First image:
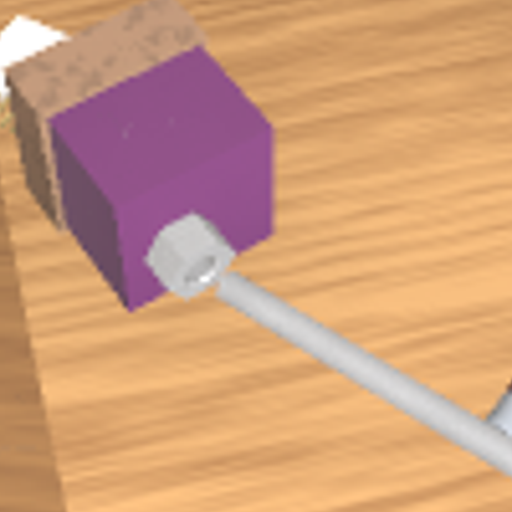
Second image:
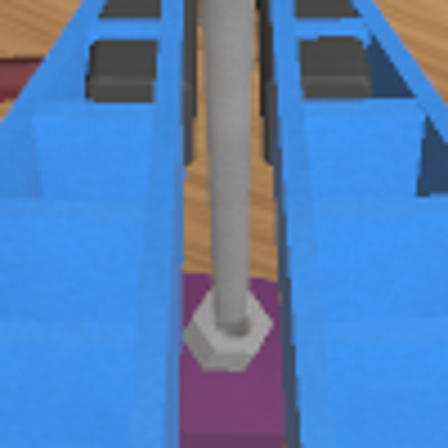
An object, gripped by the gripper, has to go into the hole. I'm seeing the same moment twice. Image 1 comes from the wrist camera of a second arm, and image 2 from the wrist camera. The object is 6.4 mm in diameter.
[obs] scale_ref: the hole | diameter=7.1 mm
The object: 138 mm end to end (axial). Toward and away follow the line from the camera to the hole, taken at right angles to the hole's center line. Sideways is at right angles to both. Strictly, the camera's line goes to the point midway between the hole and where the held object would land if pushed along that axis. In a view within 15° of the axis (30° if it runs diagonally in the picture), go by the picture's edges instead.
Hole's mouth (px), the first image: (201, 271)
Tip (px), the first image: (226, 284)
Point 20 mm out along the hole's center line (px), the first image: (256, 340)
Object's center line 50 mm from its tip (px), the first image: (429, 408)
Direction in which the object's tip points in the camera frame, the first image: [-0.79, -0.46, 0.40]
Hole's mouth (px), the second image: (233, 320)
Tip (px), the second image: (230, 307)
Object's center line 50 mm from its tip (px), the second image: (229, 191)
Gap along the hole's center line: 5.7 mm
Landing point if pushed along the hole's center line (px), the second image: (222, 320)
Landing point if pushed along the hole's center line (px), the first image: (211, 265)
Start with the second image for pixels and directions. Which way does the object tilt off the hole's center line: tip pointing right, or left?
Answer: Right
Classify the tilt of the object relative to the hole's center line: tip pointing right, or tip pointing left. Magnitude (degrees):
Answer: Right, 12°
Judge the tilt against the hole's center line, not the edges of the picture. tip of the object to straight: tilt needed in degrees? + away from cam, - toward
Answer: -14°
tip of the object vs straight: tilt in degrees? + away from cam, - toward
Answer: +14°
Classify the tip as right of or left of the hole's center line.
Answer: Left
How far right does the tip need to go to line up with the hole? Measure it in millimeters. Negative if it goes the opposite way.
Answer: 1.9
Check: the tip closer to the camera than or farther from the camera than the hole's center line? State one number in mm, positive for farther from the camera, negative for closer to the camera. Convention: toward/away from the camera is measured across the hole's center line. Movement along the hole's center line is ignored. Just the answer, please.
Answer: -1.3
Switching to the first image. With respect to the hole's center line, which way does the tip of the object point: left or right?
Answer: Left
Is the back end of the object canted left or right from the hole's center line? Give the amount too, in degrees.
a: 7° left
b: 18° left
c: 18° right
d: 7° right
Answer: c
